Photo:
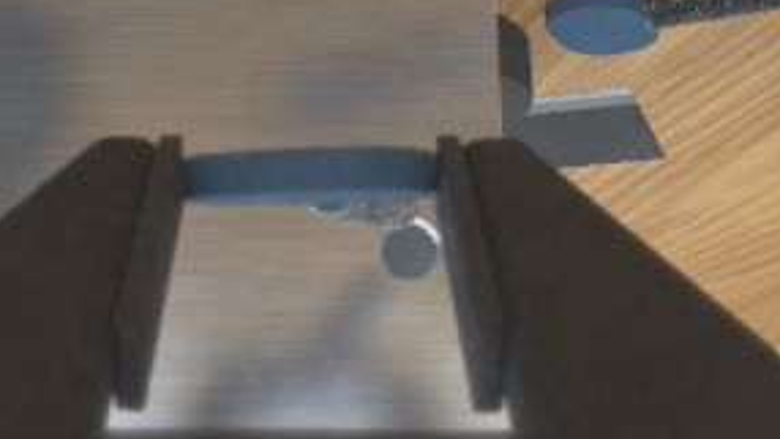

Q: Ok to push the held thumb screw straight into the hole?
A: Not yet. Tilt the held thumb screw's tail end 14° right and 11° up in the image, pivoting on its tip. Move the held thumb screw 3 mm right. Then slide it straight in.
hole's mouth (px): (409, 249)
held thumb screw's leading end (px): (394, 203)
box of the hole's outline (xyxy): [381, 221, 437, 276]
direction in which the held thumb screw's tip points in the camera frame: [0.24, 0.21, 0.95]
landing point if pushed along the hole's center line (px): (384, 252)
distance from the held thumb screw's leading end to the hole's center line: 3 mm
